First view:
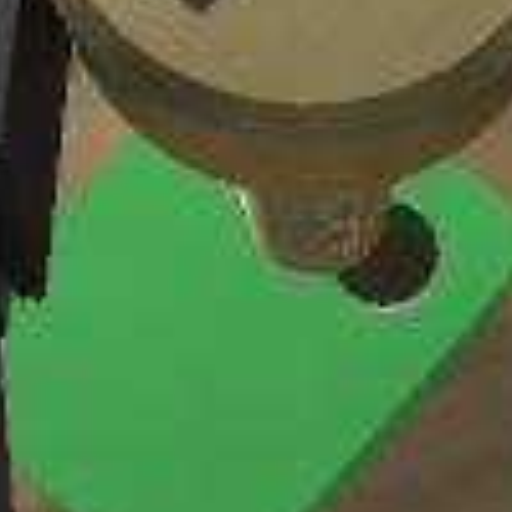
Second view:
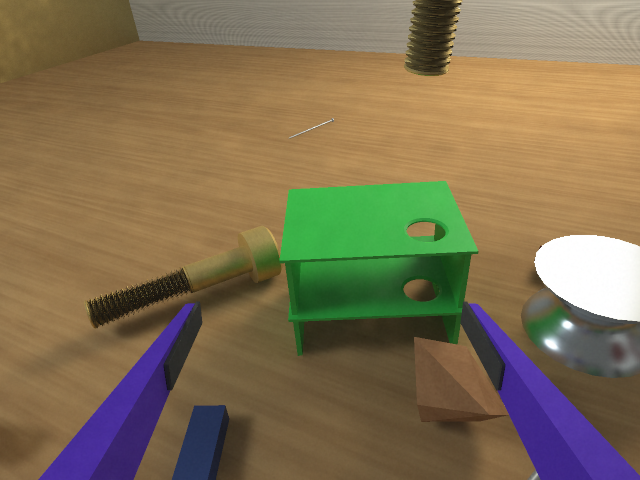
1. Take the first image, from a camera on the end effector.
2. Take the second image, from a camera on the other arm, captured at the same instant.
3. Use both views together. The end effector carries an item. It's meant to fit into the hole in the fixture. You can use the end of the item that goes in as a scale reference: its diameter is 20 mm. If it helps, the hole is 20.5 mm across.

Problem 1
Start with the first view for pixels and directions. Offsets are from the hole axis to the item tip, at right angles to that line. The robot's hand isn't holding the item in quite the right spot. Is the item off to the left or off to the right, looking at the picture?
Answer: It's off to the left.
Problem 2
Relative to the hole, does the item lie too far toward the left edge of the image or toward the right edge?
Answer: It lies too far toward the left edge.
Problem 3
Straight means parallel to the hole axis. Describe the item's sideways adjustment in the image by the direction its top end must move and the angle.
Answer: Left, 5°
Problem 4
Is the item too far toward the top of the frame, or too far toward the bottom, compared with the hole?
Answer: Too far toward the bottom
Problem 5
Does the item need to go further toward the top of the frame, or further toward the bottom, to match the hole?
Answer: Further toward the top
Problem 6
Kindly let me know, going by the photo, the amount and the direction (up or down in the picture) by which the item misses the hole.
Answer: Down, 2 mm
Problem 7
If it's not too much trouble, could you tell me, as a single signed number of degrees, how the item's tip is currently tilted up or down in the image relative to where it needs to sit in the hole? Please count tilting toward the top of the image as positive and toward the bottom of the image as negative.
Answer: -3°
